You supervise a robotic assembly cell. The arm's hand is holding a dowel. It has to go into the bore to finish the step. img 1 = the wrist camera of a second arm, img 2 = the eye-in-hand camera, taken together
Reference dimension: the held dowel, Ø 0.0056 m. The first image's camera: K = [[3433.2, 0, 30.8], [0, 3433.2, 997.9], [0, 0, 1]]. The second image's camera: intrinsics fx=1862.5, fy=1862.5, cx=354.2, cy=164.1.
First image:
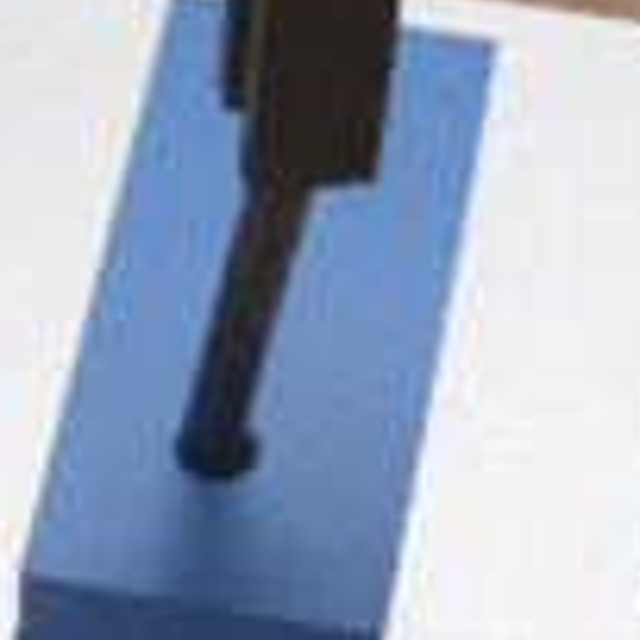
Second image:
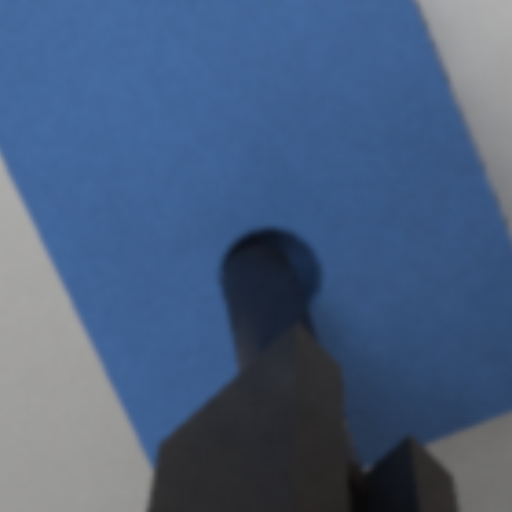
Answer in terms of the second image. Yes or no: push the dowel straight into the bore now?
No. Tilt the dowel's rear end 5 degrees to the left and 5 degrees further from the camera, pivoting on its tip. Move the dowel 1 mm to the right. Then slide it straight in.
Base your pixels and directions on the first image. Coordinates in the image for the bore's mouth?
(217, 448)
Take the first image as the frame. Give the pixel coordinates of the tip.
(209, 440)
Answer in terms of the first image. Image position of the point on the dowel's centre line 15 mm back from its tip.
(241, 326)
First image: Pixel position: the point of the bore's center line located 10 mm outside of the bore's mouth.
(224, 373)
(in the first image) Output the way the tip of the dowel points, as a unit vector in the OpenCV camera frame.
[-0.14, 0.52, 0.84]
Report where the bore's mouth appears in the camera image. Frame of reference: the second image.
(270, 277)
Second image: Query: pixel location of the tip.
(258, 279)
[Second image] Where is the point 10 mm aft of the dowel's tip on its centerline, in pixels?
(268, 317)
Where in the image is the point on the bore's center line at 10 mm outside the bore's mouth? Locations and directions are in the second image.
(267, 325)
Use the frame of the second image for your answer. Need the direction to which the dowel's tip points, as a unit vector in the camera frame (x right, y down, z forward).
[-0.12, -0.21, 0.97]
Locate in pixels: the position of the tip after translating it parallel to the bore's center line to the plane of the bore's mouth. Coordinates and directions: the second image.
(258, 277)
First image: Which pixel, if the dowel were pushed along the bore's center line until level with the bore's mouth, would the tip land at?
(209, 444)
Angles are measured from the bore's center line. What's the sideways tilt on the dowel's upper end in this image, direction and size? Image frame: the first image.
Right, 7°
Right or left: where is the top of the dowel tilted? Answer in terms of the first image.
right
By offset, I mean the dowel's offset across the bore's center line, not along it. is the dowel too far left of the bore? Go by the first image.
yes
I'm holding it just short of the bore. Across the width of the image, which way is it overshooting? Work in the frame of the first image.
To the left.
